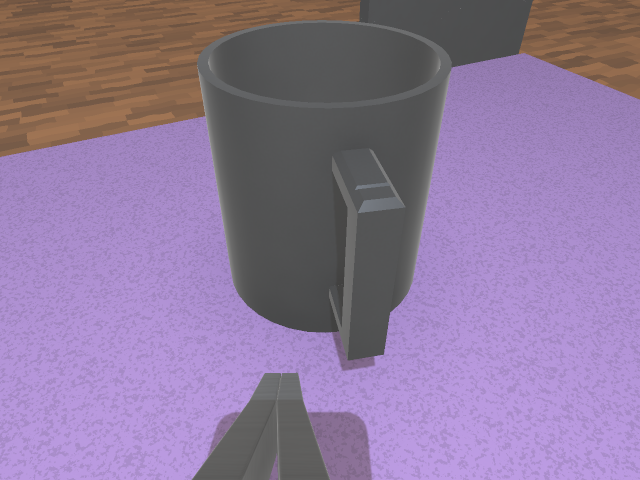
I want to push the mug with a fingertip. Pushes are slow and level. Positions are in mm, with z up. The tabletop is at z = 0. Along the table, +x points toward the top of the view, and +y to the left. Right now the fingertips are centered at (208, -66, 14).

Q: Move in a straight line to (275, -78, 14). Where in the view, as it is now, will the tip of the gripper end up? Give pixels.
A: (320, 254)

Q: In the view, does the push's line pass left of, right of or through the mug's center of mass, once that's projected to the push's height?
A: Through it

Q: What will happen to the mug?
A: It slides along with almost no turn.
